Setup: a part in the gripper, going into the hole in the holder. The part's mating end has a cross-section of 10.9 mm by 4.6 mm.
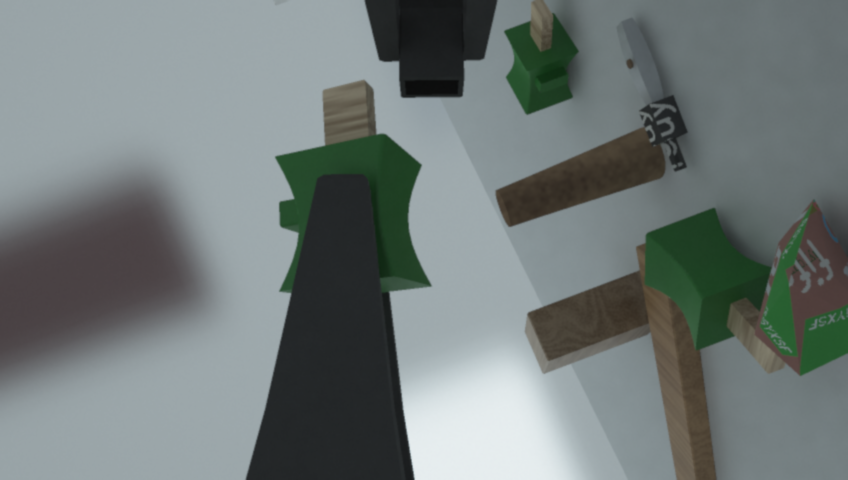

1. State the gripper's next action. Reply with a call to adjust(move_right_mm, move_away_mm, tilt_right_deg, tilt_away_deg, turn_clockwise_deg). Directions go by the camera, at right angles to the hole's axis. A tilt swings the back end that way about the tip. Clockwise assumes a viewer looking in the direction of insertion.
adjust(19.6, -0.4, -5, -6, 19)
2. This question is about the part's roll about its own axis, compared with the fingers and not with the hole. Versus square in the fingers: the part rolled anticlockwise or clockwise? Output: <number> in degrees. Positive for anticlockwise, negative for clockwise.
19
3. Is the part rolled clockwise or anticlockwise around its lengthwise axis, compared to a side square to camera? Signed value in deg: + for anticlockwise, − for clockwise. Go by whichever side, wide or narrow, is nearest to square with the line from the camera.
25
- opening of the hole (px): (431, 87)
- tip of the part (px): (347, 88)
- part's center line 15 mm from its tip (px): (351, 149)
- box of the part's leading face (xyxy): [323, 79, 372, 97]
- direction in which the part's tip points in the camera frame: [-0.08, -0.98, 0.19]
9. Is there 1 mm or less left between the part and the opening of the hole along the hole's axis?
yes
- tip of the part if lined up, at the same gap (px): (431, 90)
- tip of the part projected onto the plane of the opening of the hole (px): (348, 85)
